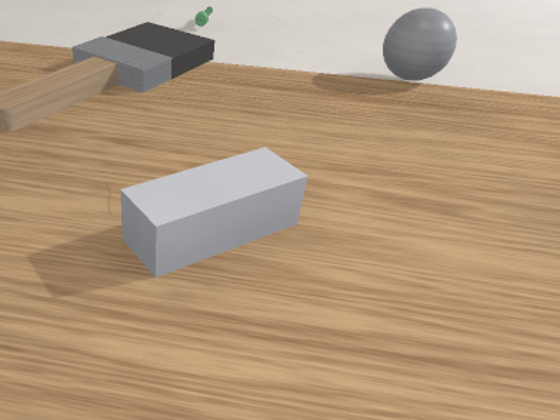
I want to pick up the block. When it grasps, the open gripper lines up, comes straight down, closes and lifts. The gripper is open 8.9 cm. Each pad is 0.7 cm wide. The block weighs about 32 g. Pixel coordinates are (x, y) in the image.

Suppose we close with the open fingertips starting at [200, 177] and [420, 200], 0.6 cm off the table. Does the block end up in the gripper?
No.
